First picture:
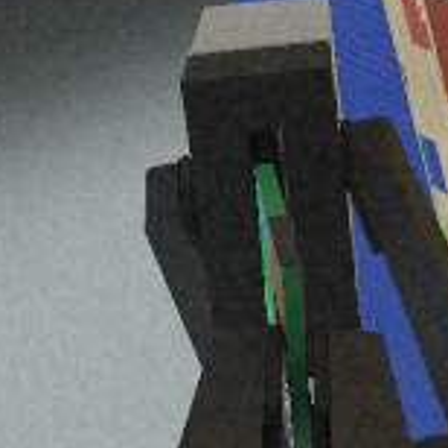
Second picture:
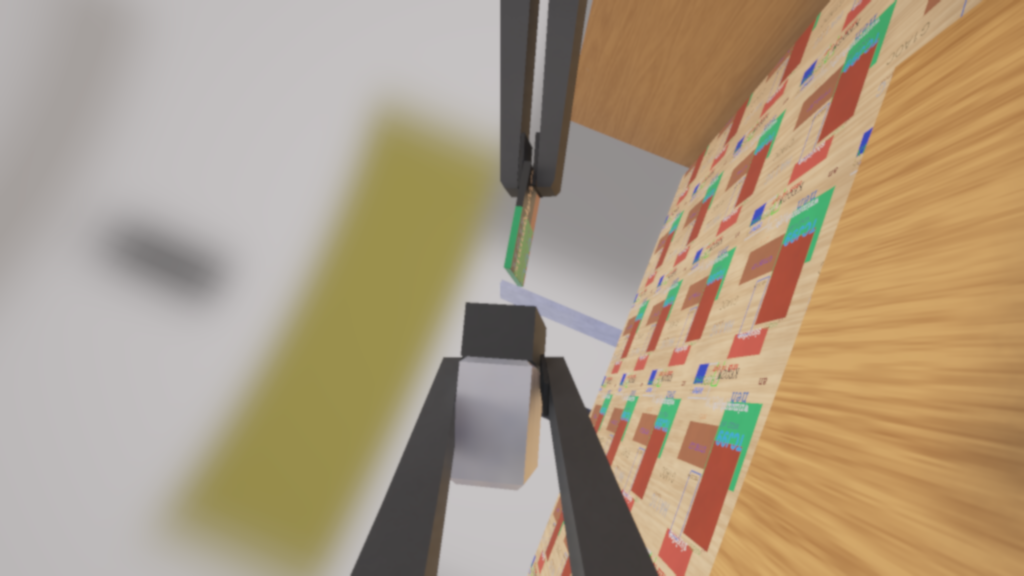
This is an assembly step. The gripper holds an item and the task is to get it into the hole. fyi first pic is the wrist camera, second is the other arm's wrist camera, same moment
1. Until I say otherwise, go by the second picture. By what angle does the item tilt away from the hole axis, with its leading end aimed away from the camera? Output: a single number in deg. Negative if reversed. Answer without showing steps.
1
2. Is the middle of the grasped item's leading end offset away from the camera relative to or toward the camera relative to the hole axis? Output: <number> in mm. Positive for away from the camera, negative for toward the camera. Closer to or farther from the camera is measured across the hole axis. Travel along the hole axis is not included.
0.5
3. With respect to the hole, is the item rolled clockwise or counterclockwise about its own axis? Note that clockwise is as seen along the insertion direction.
clockwise
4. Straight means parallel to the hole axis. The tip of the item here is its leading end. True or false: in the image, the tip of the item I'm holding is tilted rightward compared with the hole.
False
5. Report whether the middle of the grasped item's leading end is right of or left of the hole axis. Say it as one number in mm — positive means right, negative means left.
0.1
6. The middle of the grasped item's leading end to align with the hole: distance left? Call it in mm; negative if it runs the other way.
0.1
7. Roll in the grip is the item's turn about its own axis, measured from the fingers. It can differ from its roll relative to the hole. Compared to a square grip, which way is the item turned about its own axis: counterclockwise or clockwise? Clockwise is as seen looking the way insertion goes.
counterclockwise
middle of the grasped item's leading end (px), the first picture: (271, 262)
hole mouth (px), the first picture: (274, 231)
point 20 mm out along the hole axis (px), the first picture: (270, 293)
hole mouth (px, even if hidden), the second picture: (510, 316)
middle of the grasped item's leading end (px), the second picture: (514, 278)
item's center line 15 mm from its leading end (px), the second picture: (523, 230)
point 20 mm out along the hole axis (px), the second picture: (516, 250)
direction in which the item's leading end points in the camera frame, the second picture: [-0.19, 0.97, -0.18]
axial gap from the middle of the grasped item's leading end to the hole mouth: 11.6 mm
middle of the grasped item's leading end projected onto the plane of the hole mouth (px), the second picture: (511, 316)
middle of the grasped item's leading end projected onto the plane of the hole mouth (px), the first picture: (274, 228)
